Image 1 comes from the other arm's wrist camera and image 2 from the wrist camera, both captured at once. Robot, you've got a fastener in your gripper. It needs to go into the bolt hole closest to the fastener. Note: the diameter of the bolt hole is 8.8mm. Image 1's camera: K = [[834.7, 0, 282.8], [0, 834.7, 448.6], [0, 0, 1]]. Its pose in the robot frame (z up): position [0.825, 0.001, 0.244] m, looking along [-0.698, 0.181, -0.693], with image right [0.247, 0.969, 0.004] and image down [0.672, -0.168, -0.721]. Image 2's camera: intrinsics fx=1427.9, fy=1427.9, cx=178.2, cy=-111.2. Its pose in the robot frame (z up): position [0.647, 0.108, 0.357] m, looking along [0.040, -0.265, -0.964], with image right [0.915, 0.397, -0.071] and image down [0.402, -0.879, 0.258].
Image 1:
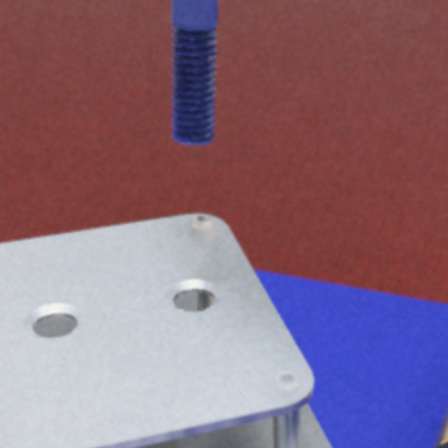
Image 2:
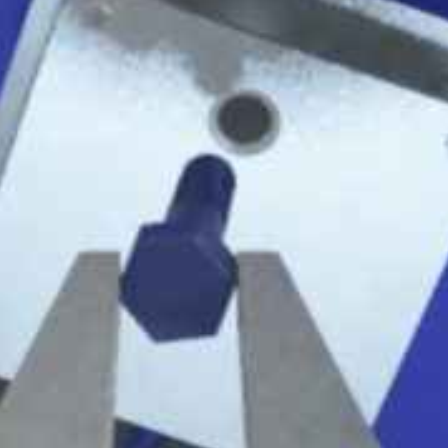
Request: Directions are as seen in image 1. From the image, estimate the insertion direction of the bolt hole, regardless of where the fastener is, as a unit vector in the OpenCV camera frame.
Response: [0.00, 0.72, 0.69]

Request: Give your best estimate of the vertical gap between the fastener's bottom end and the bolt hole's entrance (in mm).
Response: 30.0 mm

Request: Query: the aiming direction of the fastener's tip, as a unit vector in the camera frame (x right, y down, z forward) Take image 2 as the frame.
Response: [0.12, -0.12, 0.99]

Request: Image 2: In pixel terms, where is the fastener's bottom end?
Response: (208,179)

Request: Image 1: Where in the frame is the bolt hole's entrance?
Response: (193,295)

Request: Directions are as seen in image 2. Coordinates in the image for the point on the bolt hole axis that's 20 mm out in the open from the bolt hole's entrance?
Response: (240,180)

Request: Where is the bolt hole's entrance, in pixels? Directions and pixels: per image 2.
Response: (244,123)

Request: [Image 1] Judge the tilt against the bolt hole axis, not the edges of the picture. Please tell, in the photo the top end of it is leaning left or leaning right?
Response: right

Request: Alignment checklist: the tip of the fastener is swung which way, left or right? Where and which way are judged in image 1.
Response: left

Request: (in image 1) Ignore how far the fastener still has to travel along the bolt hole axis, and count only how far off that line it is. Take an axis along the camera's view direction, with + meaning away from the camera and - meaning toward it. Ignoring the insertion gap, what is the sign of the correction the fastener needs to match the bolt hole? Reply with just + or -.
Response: -

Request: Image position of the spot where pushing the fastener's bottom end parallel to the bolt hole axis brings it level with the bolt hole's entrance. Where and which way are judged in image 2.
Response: (218,93)

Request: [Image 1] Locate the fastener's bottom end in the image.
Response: (193,139)

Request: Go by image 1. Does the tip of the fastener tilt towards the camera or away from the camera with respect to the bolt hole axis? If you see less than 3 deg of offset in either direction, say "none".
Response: towards

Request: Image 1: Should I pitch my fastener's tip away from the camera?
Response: Yes.

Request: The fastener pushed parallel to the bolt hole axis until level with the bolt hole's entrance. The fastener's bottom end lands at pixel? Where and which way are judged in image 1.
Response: (203,278)

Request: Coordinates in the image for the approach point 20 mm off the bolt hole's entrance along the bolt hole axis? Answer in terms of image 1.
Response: (186,205)

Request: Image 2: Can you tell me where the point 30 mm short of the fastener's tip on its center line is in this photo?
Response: (183,262)

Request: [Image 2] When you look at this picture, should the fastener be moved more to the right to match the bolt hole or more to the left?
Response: right

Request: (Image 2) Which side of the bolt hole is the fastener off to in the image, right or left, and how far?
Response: Left, 4.4 mm

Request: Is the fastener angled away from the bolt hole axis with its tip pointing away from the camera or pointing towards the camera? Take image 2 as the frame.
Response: away

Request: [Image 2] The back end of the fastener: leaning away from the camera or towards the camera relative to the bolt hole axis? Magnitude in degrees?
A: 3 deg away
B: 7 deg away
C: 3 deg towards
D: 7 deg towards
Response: D
